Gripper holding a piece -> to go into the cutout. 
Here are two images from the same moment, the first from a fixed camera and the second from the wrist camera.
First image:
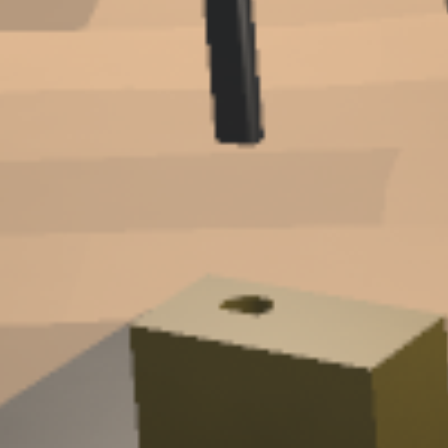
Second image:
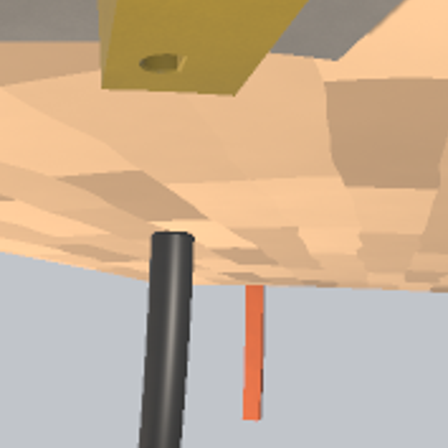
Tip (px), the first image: (239,141)
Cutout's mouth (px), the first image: (247,306)
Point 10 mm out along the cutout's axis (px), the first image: (242,252)
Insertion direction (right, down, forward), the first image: [0.10, 0.99, 0.13]
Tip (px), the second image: (176,233)
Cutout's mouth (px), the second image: (166,64)
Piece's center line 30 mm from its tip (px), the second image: (166,411)
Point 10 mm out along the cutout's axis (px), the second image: (169,116)
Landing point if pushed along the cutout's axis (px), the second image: (170,61)
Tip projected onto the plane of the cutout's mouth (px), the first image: (253,308)
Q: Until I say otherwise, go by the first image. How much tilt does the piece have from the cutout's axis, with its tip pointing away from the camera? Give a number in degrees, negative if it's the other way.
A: -3
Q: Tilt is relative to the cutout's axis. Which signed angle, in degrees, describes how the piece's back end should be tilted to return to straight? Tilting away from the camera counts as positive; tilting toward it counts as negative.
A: -3°
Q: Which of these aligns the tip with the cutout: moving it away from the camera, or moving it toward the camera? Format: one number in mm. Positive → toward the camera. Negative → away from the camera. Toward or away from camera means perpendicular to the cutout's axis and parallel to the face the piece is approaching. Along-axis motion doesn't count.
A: -1.1
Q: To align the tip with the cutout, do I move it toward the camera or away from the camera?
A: Away
